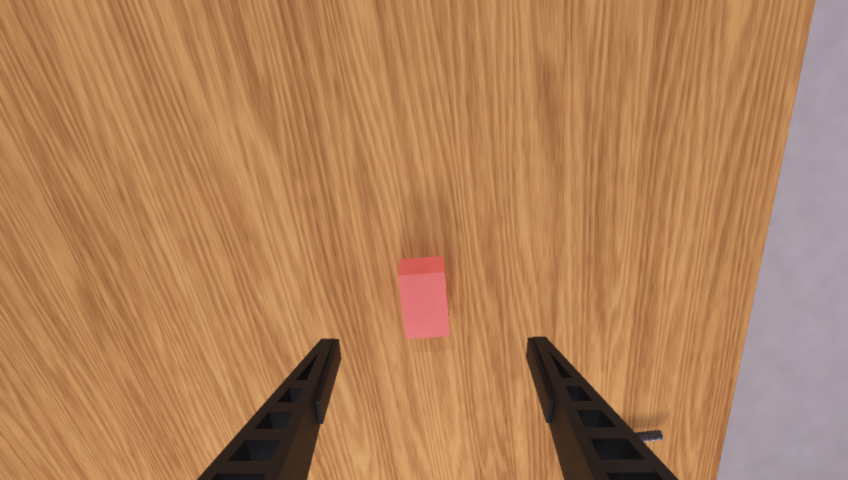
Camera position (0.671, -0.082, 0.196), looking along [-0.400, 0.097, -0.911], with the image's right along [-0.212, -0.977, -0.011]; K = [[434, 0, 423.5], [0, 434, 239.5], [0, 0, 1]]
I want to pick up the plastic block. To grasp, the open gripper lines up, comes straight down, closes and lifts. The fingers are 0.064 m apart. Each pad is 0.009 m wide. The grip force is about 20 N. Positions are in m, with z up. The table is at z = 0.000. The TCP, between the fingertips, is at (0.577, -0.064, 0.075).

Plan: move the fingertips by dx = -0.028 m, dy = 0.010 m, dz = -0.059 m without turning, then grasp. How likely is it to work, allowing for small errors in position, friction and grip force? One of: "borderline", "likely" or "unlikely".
borderline
